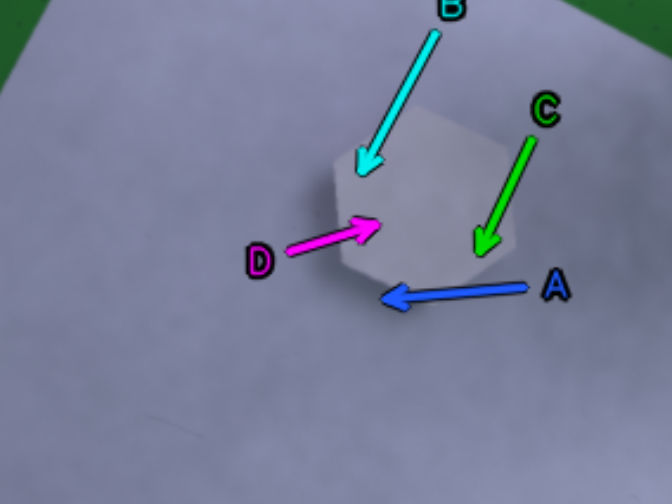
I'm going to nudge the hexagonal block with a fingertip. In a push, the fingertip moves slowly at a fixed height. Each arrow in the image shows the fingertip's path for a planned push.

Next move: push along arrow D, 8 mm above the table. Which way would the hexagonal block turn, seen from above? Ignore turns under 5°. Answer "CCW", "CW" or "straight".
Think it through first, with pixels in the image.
The push goes from (289, 251) to (375, 225).
In the image, it goes mostly right.
The center of mass is at (423, 207).
The push's line passes through the center of mass.
Pushing right, through the center of mass, slides it with almost no turn.
Answer: straight
